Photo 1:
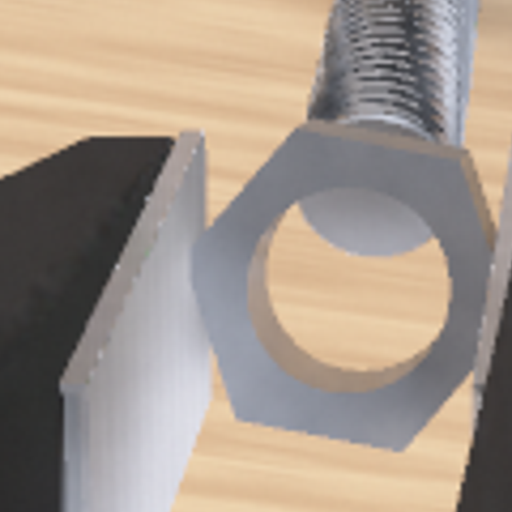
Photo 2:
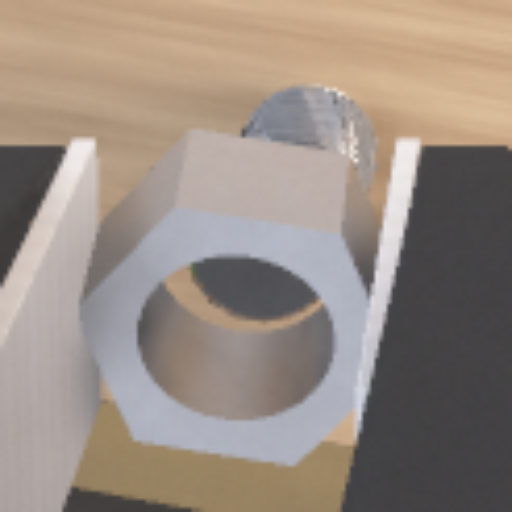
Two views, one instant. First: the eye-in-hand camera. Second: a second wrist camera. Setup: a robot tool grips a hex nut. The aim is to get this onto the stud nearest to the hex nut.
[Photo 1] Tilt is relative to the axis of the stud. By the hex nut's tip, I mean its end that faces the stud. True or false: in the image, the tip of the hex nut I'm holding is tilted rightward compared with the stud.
True
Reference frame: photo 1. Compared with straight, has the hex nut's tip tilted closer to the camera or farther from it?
Farther from the camera.
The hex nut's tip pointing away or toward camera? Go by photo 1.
away
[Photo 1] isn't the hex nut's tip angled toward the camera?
no
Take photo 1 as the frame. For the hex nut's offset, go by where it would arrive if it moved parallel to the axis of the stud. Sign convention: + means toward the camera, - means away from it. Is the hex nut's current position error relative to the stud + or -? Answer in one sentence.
The error is -.
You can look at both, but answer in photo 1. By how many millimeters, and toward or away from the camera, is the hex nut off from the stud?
1.0 mm away from the camera.
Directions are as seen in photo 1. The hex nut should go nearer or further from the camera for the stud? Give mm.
Nearer, 1.0 mm.
